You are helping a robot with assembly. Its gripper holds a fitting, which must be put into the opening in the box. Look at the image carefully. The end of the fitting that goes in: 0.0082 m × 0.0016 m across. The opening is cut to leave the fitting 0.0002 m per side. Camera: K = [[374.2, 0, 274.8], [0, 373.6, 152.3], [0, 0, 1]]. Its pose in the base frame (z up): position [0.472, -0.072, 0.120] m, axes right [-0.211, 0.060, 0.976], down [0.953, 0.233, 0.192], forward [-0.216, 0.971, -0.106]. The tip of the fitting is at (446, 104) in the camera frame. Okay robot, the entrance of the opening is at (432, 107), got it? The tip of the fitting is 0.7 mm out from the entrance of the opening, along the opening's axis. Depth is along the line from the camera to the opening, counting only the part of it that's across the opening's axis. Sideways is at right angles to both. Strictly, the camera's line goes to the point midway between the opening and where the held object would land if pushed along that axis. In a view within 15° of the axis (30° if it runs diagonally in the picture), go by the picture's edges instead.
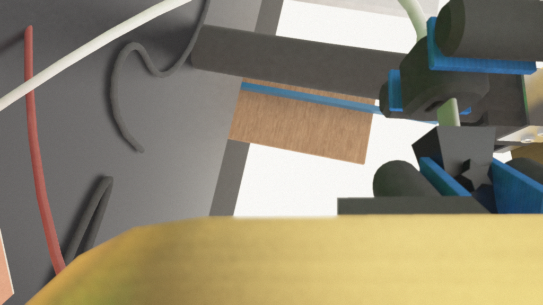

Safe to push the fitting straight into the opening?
Not yet. Tilt the fitting's rear end 3.1 deg farther from the camera, pivoting on its tip. Move the fitting 3 mm left and 3 mm farther from the camera. Then push it straight in.

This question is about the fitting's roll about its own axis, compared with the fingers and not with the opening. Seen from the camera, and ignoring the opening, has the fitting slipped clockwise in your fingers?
Yes

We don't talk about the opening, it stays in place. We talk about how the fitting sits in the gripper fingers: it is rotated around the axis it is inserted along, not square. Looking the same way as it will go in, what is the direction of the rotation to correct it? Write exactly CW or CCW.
CCW

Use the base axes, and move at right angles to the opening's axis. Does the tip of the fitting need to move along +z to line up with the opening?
no

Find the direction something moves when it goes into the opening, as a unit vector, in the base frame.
[-0.98, 0.00, -0.20]

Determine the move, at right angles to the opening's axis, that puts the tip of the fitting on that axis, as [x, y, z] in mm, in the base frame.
[0.4, 3.5, -2.0]

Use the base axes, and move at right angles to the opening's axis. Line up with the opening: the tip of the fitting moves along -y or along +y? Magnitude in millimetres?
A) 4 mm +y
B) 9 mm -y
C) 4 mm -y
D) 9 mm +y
A

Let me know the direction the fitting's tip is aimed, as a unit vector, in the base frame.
[-0.98, 0.06, -0.21]
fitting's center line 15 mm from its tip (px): (453, 160)
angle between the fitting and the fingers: 57.7 deg
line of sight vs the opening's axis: 71.0 deg
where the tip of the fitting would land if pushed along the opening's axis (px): (445, 102)
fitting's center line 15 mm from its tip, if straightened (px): (452, 161)
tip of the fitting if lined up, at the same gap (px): (433, 109)
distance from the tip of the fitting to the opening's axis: 4 mm
